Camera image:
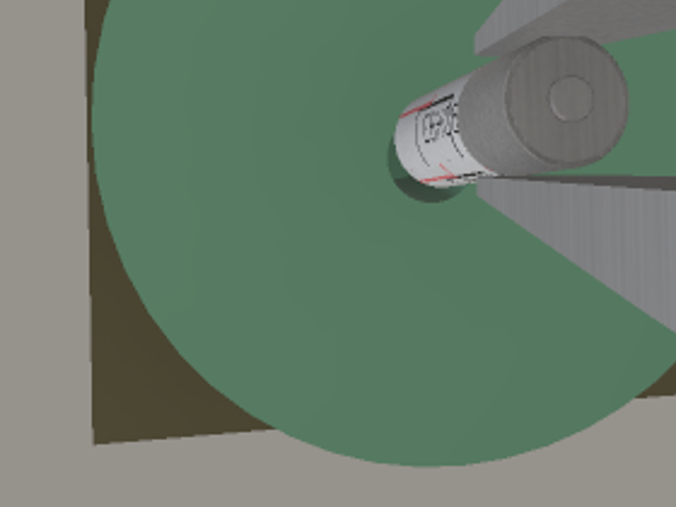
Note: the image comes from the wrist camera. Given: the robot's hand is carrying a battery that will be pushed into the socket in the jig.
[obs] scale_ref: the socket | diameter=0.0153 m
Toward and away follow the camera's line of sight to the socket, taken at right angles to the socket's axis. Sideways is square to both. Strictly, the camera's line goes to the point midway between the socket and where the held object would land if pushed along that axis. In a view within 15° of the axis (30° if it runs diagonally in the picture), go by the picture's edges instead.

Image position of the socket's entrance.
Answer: [433, 156]
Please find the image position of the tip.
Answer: [440, 139]
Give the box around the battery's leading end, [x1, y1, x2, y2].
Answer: [394, 92, 485, 186]
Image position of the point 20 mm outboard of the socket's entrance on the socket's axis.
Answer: [469, 172]
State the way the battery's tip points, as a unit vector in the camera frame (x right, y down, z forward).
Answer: [-0.28, 0.07, 0.96]
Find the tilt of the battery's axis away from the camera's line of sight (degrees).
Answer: 16
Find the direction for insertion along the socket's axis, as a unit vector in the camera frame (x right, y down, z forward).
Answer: [-0.28, -0.11, 0.95]
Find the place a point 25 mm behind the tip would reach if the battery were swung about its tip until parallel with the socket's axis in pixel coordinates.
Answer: [493, 159]
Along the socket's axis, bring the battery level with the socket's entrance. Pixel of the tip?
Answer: [420, 132]
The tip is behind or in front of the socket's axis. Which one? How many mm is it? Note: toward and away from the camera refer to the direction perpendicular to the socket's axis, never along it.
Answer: 3.5 mm in front
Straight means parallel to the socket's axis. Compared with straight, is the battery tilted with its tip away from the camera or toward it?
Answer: It's tilted with its tip away from the camera.
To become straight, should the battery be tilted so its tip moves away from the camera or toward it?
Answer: It should be tilted so its tip moves toward the camera.
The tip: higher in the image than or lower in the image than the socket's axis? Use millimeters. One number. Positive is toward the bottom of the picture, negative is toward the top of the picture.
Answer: -2.9
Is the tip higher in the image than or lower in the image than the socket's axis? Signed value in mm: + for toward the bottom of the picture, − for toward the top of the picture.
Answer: -2.9
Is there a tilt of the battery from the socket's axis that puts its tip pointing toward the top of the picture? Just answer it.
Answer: no
